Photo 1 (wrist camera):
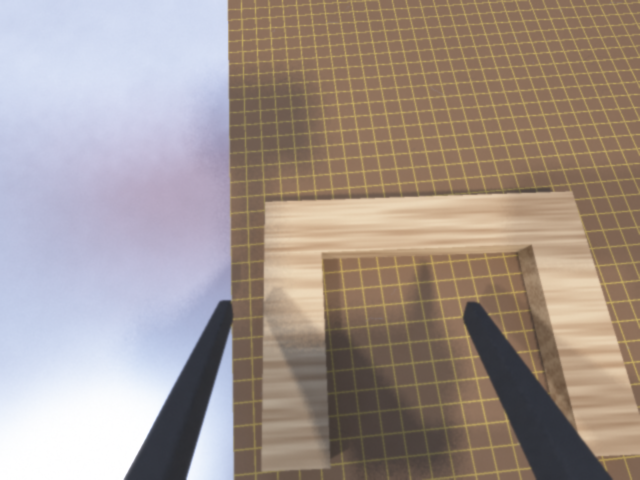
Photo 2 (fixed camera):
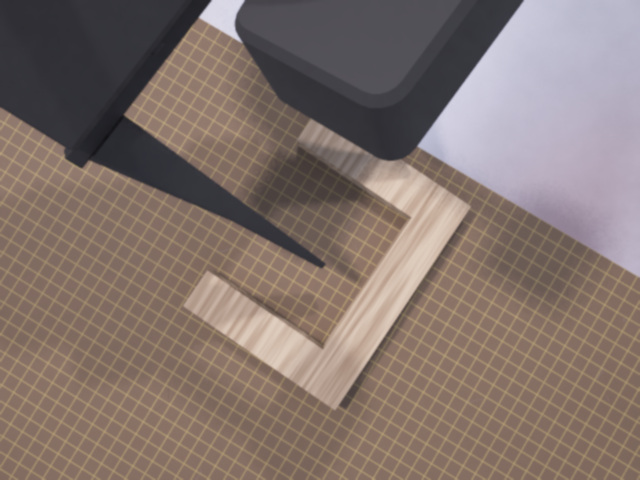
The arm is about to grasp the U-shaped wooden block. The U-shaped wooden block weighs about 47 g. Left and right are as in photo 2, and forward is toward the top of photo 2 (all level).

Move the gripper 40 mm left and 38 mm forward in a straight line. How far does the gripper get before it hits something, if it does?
All the way
